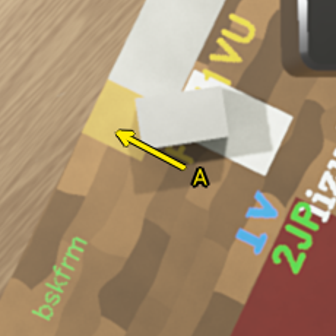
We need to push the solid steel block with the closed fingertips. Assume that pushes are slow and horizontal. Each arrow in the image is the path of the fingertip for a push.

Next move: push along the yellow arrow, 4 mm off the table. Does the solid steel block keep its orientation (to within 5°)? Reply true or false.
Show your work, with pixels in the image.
The push goes from (183, 167) to (119, 133).
In the image, it goes mostly left.
The center of mass is at (182, 117).
The push's line passes below the center of mass.
Pushing left, below the center of mass, turns it clockwise.
Answer: false
